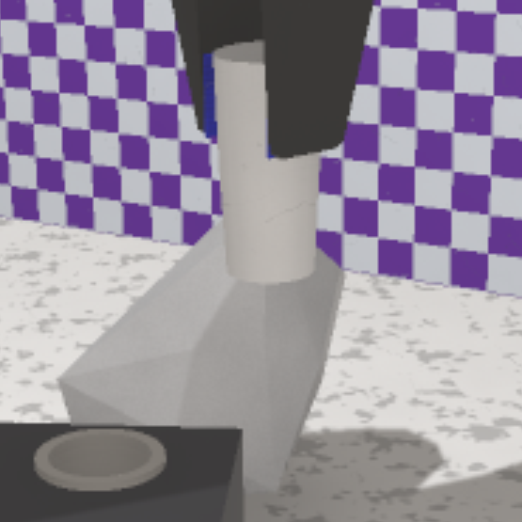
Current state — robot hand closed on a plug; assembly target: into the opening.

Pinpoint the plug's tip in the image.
(270, 269)
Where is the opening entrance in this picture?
(99, 454)
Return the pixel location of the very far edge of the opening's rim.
(101, 433)
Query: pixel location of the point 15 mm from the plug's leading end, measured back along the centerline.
(269, 199)
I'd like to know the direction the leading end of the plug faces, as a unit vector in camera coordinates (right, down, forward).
[0.06, 0.94, 0.35]
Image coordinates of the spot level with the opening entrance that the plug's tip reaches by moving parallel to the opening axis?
(272, 406)
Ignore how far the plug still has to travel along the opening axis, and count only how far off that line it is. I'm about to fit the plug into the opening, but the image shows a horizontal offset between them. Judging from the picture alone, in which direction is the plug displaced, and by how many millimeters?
Right, 36.1 mm.
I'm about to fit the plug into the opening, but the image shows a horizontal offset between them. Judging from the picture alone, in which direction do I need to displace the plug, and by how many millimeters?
Left, 36.1 mm.
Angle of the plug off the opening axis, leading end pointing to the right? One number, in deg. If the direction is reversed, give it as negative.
0
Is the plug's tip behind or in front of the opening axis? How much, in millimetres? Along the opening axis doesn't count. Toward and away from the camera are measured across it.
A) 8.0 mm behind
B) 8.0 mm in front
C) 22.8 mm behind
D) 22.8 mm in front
C
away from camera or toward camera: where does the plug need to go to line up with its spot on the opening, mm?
toward camera, 22.8 mm
